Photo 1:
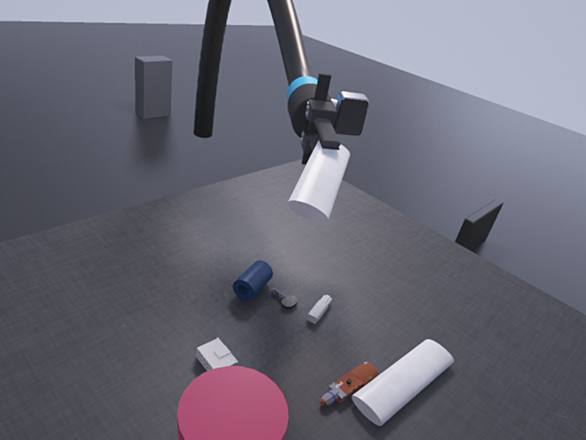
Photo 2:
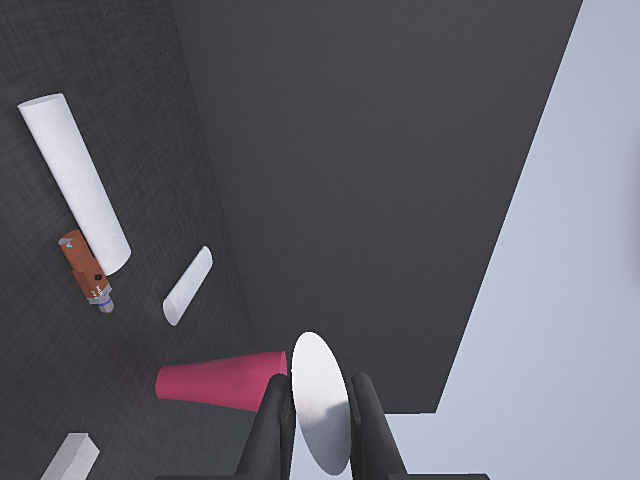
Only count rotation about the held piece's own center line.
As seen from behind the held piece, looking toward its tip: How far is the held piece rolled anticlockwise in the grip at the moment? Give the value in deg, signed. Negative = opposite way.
12
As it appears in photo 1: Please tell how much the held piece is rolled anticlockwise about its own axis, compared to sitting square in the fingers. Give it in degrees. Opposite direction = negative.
-12
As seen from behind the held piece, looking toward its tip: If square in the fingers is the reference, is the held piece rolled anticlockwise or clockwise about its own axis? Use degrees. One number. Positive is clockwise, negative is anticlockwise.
-12
